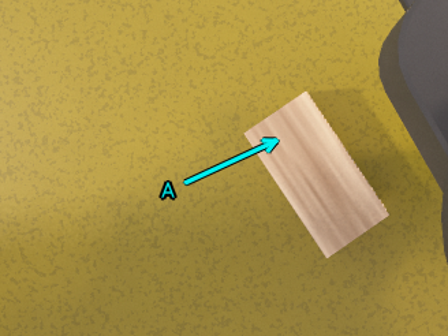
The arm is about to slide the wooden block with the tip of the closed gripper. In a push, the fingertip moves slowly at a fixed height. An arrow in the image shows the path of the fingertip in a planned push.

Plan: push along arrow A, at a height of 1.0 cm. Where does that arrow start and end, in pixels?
From (186, 182) to (275, 140)

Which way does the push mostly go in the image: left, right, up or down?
right

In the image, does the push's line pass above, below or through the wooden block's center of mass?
Above it

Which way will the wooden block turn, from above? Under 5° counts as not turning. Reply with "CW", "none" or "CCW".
CW
